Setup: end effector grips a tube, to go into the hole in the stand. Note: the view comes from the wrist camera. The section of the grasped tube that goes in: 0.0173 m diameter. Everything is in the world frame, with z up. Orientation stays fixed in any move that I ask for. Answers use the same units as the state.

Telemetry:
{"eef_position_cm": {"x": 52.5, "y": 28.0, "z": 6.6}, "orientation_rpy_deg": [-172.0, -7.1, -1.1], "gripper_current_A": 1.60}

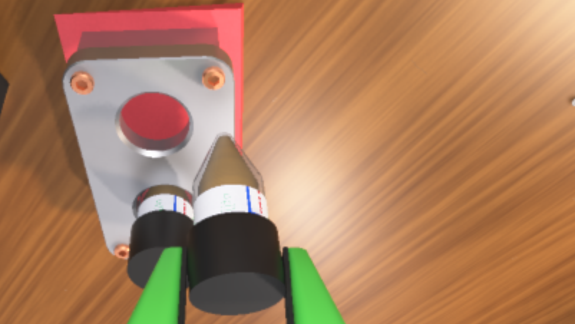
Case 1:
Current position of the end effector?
{"x": 52.5, "y": 28.0, "z": 6.6}
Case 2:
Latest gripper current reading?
1.60 A
